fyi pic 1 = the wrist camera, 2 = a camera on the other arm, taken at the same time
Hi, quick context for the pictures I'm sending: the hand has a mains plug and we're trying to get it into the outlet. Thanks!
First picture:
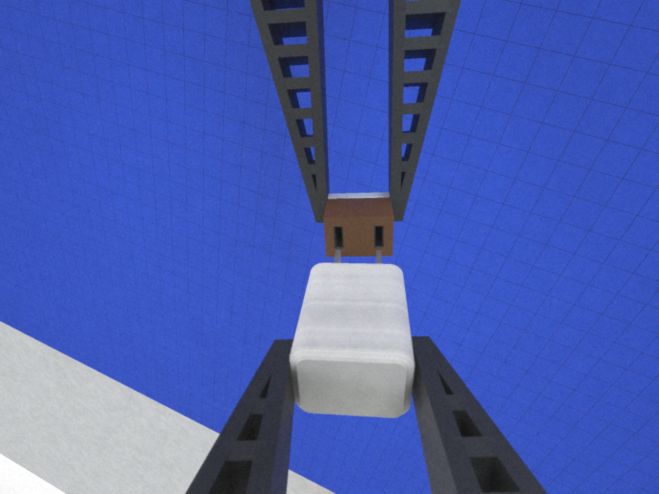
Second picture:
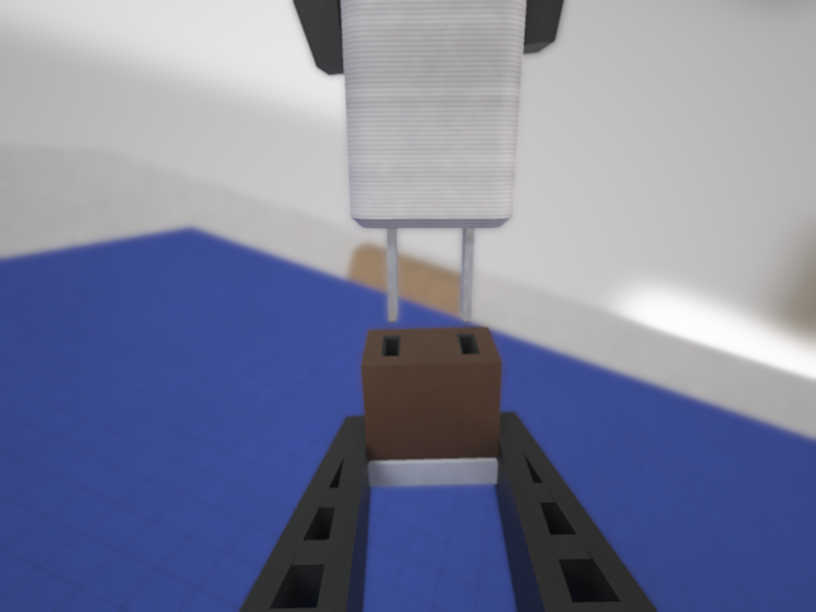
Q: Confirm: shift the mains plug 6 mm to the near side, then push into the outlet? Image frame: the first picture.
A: Not yet. Swing the mains plug's tail end 3° to the near side, pivoting on its leading end. Then make that move, and guide it straight in.

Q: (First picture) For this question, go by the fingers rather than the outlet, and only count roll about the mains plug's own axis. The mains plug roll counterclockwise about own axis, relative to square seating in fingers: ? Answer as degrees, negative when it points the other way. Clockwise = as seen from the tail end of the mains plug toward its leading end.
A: 0
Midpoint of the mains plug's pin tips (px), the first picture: (358, 258)
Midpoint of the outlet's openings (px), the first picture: (358, 237)
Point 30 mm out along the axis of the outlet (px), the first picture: (358, 288)
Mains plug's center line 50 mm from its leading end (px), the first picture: (351, 385)
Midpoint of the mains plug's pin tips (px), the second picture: (429, 317)
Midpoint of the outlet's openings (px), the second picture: (429, 344)
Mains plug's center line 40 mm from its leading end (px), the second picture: (431, 66)
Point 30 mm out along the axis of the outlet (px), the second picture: (426, 155)
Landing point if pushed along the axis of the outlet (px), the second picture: (429, 329)
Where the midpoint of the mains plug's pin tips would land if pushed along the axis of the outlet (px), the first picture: (358, 254)
